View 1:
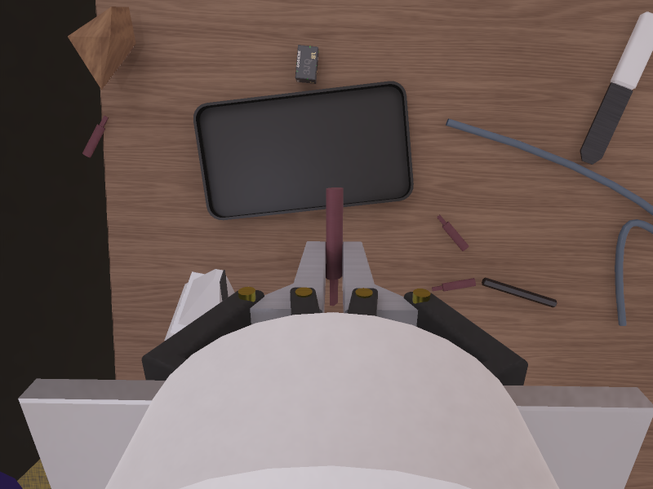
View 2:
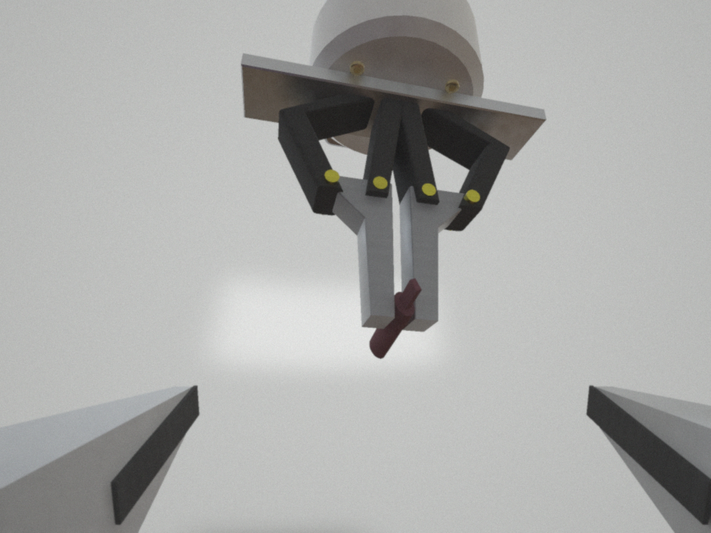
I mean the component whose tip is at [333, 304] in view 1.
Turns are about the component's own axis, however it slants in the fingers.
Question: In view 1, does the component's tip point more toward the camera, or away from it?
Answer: away
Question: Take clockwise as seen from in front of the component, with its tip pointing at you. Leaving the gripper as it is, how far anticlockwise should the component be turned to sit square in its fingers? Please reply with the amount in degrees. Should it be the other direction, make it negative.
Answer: -23
